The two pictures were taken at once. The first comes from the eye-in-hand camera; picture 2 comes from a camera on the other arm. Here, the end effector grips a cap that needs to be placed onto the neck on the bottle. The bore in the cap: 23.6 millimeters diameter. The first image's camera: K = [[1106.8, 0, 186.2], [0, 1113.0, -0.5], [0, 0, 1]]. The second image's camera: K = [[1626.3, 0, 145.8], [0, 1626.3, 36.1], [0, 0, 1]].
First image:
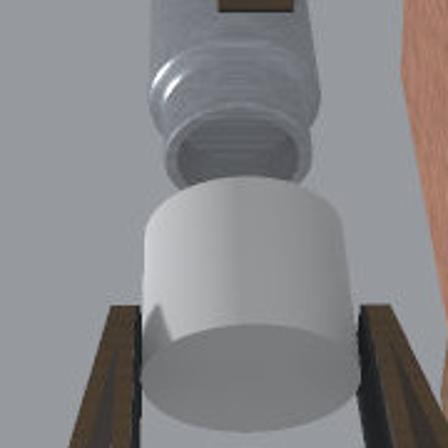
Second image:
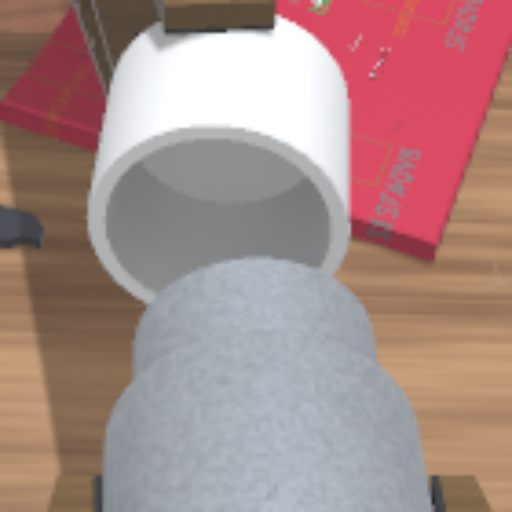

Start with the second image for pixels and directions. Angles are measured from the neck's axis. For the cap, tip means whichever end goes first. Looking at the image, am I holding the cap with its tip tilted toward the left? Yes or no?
Yes

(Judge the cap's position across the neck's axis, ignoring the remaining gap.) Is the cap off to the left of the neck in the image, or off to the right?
It's off to the left.

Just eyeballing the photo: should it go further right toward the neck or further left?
It should go further right.
